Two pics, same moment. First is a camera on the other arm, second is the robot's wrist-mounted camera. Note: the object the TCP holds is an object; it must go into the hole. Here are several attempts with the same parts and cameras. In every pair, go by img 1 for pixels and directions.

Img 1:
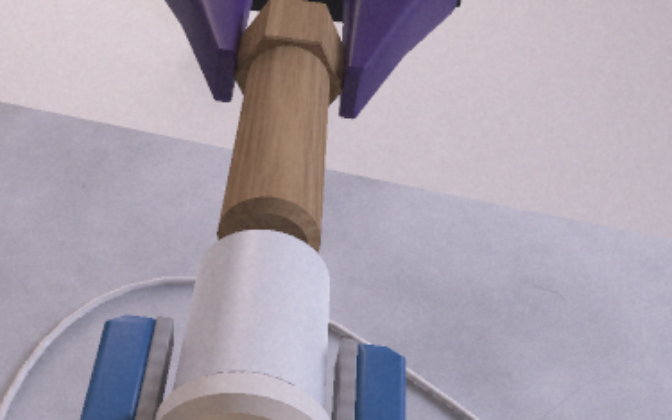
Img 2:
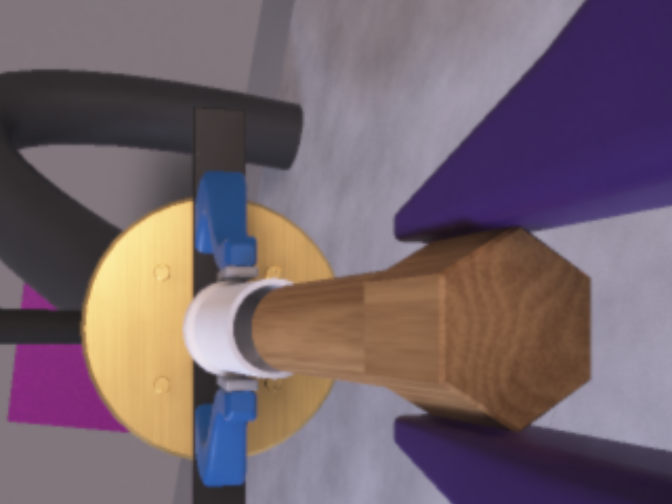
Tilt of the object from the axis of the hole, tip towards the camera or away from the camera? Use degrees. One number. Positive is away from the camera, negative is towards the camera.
0
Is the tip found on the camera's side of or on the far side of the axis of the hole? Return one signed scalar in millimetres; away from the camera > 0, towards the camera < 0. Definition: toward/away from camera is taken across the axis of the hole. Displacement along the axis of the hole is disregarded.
0.0
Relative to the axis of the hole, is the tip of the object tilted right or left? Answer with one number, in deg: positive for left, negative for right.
0
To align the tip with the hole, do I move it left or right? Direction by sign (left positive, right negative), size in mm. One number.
0.0
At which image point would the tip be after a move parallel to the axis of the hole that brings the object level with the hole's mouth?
(263,281)
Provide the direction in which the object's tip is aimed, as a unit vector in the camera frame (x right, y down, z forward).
[-0.05, 0.64, -0.76]

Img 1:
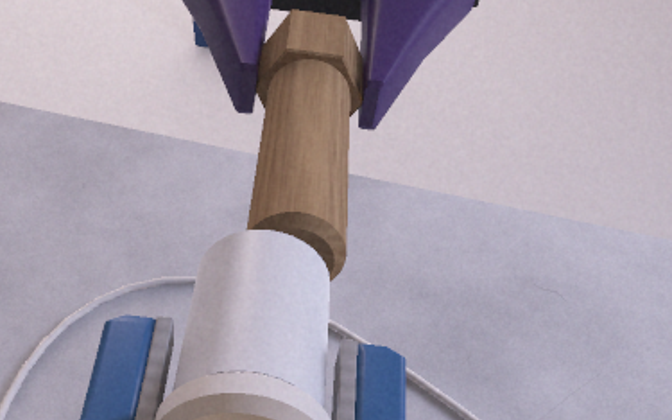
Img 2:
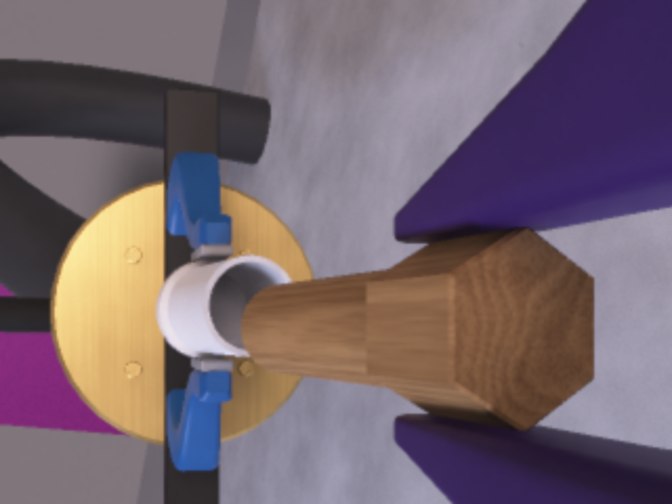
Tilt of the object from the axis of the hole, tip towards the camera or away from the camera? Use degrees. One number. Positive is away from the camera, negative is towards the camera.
0
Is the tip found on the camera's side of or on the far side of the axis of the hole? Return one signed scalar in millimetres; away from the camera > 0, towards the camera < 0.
2.6
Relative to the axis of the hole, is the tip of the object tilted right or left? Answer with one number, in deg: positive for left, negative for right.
0
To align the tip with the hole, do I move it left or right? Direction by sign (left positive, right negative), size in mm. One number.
4.7
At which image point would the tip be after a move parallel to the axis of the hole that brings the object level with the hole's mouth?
(291,296)
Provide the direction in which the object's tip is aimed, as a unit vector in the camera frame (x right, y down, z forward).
[-0.05, 0.64, -0.76]

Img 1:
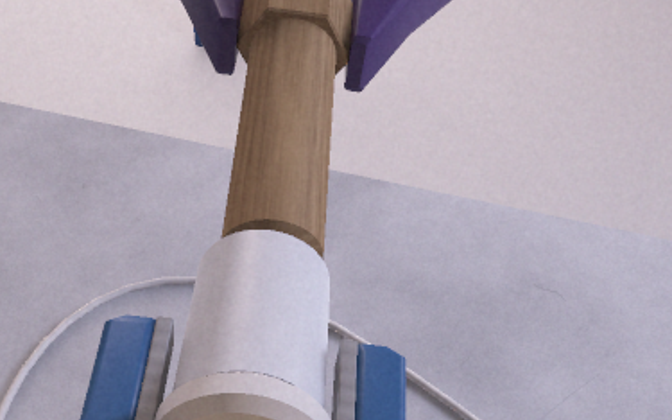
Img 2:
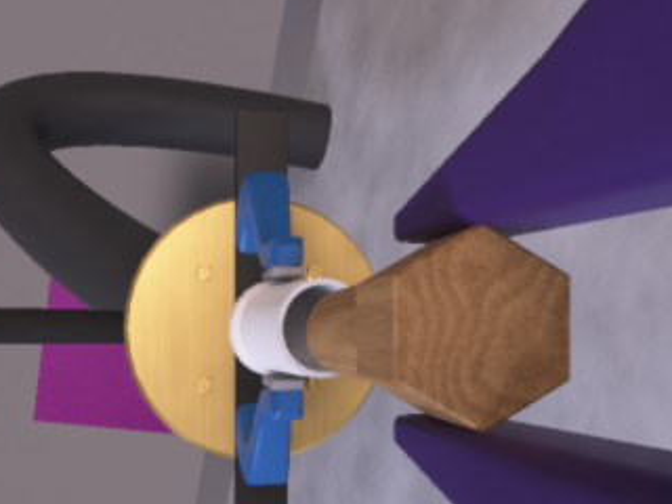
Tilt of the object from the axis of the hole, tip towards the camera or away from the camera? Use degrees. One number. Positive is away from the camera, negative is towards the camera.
11
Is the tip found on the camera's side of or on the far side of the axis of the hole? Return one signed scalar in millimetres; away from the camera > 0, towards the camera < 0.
2.2
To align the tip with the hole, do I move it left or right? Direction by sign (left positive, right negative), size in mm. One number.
0.8
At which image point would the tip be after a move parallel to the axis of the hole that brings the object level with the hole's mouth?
(267,292)
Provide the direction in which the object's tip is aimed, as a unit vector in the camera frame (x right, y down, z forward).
[-0.06, 0.78, -0.62]

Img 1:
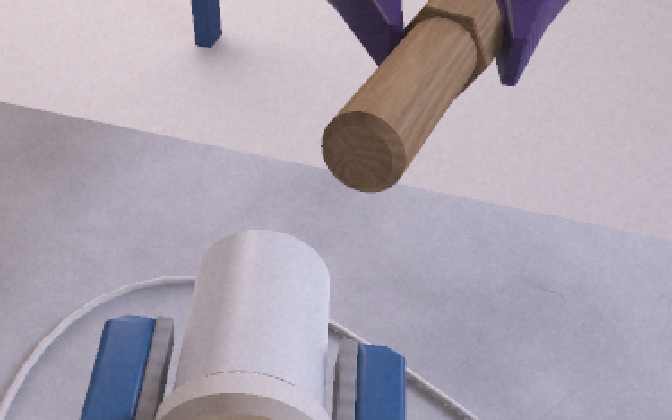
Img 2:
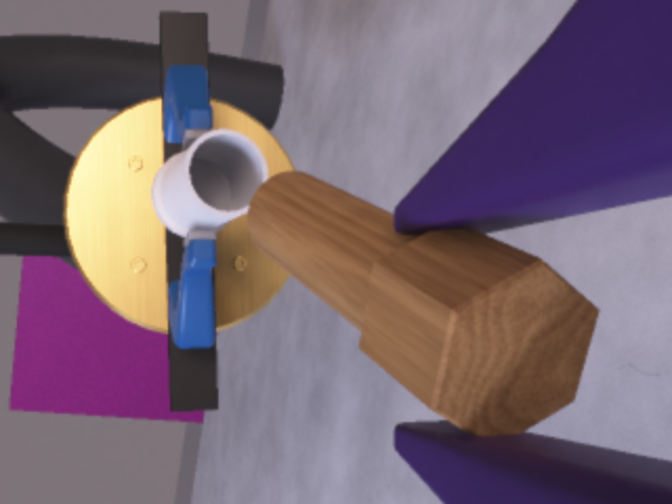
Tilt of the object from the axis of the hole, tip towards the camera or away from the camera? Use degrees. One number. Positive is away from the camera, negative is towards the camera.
-4
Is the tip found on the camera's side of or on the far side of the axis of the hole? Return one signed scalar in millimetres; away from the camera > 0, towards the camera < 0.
1.6
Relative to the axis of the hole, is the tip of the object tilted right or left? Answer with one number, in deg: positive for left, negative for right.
21
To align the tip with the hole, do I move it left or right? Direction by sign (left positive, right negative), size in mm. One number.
15.5
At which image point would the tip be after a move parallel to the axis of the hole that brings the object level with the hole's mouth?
(358,295)
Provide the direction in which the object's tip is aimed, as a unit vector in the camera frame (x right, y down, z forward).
[-0.40, 0.53, -0.75]

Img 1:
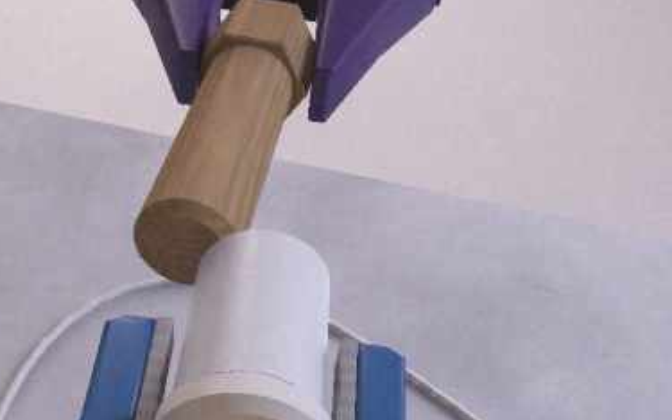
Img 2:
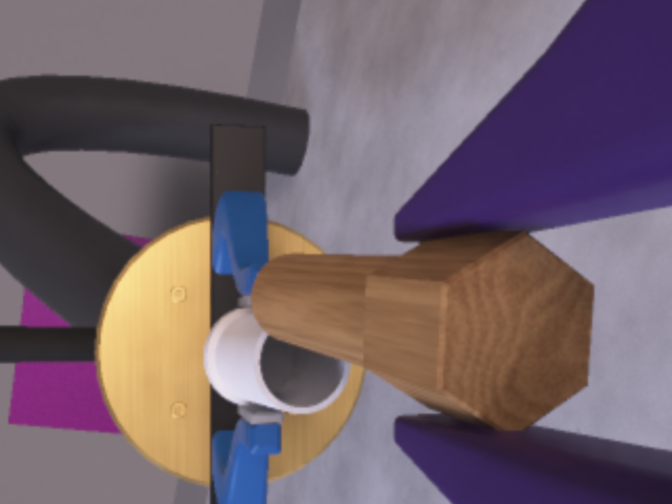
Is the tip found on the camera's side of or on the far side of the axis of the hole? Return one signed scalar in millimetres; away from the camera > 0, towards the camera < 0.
-2.6
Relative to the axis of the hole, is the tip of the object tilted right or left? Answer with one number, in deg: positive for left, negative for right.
6
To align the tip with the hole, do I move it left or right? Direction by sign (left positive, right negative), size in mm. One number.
-13.5
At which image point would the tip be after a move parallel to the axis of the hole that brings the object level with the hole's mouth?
(182,255)
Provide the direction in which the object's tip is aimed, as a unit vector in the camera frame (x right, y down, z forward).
[-0.15, 0.63, -0.77]
